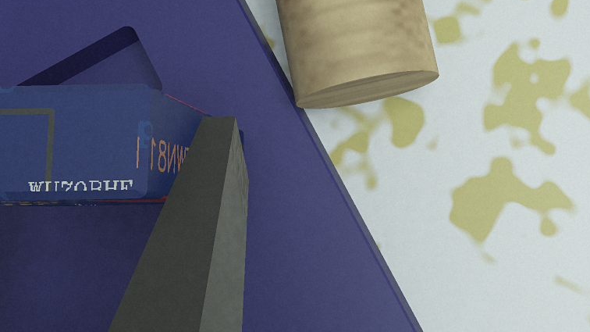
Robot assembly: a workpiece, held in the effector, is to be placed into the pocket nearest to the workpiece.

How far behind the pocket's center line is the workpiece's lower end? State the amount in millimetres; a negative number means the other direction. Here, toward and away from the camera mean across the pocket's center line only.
-17.3
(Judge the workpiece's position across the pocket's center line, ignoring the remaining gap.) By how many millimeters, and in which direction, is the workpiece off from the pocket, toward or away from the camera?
17.3 mm toward the camera
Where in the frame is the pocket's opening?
(59, 105)
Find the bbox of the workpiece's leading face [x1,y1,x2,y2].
[52, 135, 239, 201]
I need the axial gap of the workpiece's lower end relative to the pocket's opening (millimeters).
0.8 mm
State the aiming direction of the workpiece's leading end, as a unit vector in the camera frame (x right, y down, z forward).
[0.01, 0.15, 0.99]
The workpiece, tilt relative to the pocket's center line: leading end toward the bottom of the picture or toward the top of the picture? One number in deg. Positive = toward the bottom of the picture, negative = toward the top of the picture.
1
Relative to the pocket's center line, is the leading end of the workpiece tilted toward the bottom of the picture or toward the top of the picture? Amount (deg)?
Down, 1 degree
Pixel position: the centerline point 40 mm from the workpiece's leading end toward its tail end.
(10, 145)
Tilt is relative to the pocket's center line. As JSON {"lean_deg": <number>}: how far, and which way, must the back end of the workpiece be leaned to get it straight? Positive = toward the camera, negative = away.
{"lean_deg": -2}
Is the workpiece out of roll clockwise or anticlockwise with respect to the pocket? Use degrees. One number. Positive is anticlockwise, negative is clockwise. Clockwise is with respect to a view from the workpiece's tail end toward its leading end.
-28
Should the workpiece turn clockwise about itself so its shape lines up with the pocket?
No
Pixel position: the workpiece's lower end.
(146, 168)
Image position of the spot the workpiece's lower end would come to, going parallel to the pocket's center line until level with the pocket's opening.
(148, 168)
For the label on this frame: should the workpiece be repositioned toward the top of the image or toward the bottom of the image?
Top
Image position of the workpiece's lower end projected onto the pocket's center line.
(57, 104)
